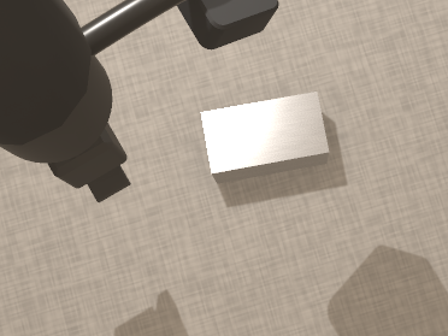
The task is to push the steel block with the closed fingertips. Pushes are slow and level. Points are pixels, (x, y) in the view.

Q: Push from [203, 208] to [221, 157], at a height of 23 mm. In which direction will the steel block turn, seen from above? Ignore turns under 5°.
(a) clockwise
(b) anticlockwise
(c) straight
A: a
